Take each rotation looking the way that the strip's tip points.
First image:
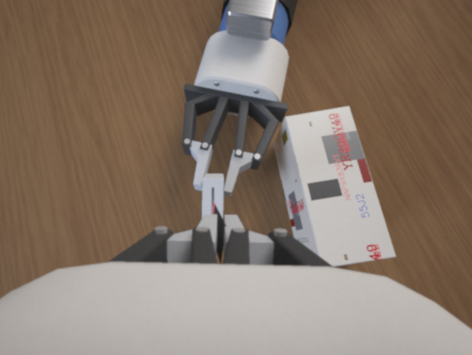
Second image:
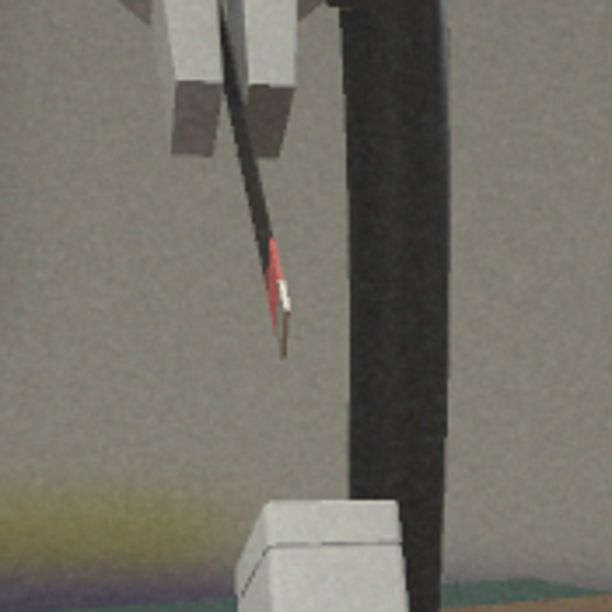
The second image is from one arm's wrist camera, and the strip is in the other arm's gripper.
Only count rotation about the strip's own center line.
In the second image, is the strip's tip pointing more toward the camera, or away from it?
toward
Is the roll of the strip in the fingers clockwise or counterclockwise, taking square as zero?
clockwise
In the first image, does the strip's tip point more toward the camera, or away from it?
away
